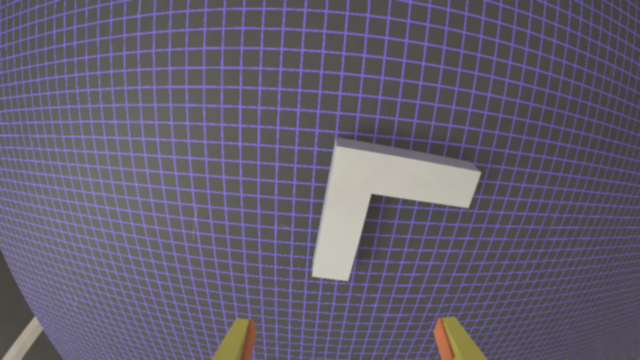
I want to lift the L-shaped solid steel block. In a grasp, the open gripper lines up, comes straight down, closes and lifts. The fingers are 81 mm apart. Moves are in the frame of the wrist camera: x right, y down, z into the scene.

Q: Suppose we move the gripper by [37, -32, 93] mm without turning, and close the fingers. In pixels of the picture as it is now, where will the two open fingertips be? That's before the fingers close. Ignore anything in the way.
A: [331, 226] and [441, 225]

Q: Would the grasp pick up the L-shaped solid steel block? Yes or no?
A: No
